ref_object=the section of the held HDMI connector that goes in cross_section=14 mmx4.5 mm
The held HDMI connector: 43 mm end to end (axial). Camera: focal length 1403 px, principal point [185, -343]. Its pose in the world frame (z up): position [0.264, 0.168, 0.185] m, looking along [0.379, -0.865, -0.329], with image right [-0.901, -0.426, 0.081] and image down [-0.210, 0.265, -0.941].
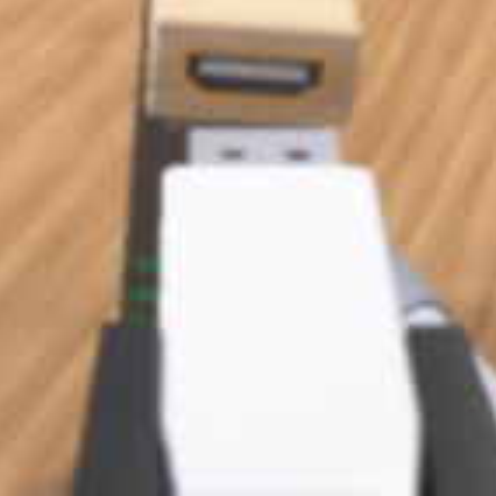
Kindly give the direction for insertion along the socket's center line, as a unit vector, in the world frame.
[0.43, -0.91, 0.00]
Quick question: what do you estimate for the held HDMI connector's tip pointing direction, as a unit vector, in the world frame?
[0.42, -0.91, -0.04]
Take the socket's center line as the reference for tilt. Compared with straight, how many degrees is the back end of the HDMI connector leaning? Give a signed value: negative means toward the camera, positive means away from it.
-2°
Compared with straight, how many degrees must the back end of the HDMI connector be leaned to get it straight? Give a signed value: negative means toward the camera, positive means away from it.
+2°
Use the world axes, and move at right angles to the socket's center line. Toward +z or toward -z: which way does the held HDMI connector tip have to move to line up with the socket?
+z
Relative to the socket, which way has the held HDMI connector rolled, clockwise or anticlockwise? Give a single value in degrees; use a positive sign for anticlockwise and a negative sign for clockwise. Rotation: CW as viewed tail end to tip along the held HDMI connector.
4
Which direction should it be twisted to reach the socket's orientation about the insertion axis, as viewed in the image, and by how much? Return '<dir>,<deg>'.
clockwise,4
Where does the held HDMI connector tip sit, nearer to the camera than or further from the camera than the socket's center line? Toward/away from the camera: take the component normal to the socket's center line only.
further
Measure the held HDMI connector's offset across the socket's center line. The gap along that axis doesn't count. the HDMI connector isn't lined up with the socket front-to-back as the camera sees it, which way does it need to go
forward, toward the camera
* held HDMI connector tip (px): [262, 147]
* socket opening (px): [253, 75]
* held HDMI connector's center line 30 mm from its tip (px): [282, 388]
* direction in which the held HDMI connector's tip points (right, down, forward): [0.00, -0.29, 0.96]
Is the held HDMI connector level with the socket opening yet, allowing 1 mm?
no
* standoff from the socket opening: 9.5 mm
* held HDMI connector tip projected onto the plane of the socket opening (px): [257, 87]
